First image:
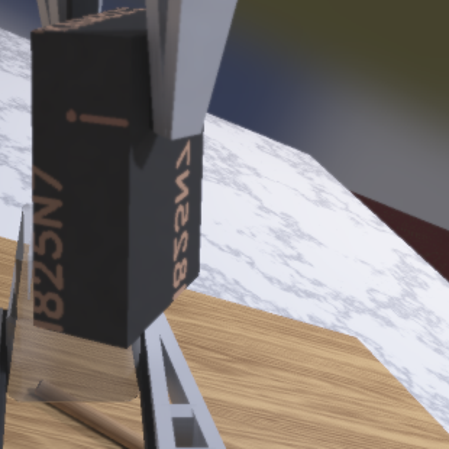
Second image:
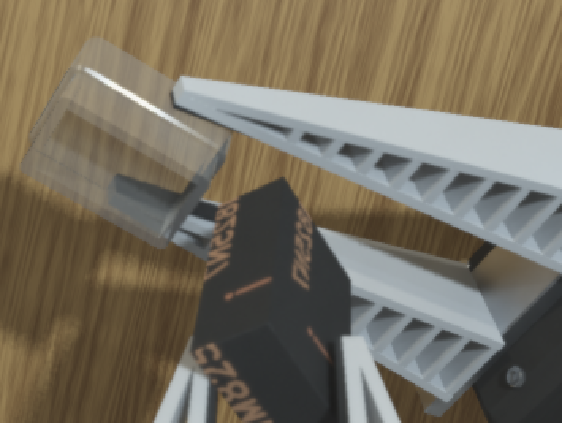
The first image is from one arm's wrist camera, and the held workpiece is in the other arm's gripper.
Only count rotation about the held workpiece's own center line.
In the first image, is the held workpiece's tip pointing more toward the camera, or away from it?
Away

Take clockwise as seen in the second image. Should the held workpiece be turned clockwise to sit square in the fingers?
Yes
